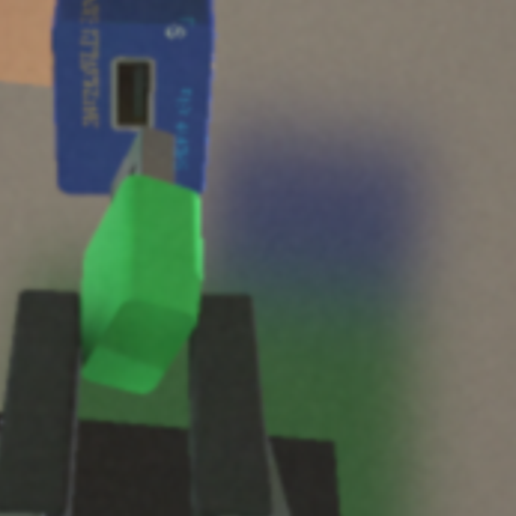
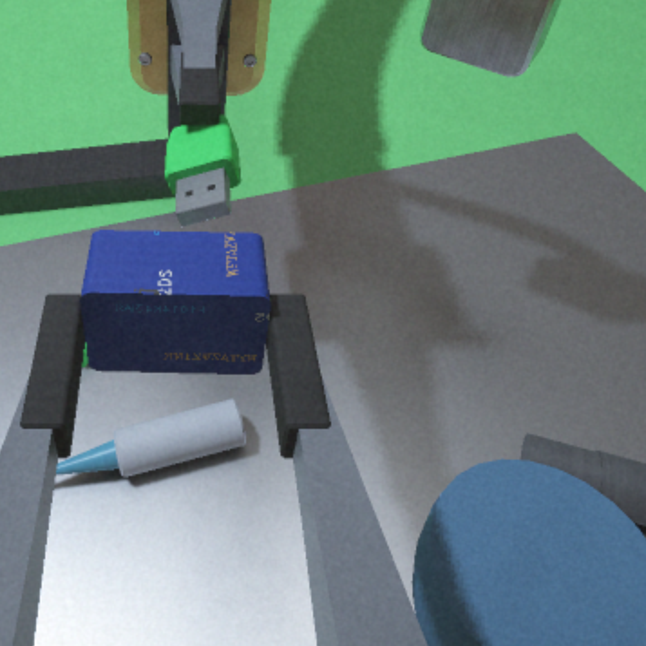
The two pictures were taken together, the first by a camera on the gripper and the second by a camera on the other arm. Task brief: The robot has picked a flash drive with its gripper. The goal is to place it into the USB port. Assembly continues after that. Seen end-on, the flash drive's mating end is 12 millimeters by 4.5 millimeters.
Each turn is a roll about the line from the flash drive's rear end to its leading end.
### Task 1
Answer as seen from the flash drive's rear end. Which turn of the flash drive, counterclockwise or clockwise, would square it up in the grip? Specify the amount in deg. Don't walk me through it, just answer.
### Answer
20.6 degrees counterclockwise

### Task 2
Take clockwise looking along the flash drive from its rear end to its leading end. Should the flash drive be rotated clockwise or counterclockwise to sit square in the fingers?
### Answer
Counterclockwise

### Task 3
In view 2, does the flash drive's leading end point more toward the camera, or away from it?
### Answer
Toward
